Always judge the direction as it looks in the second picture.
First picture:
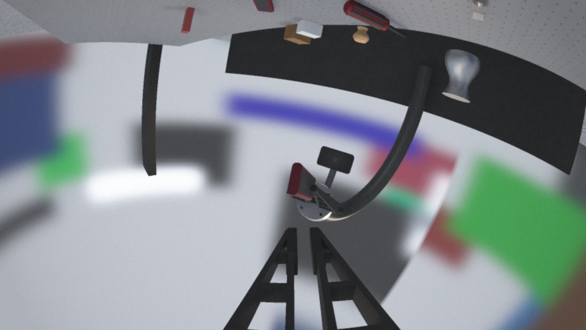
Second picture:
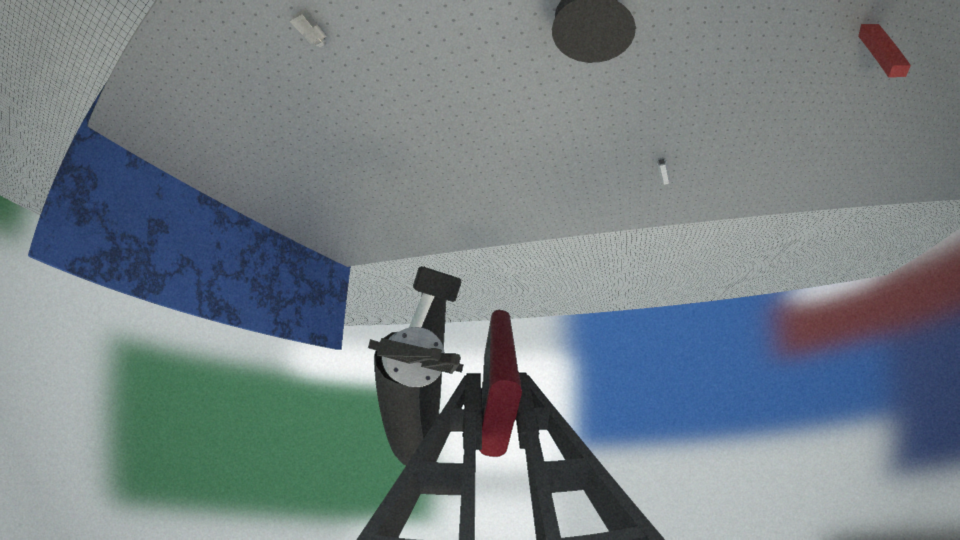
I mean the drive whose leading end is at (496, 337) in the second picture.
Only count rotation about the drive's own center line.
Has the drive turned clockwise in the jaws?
Yes
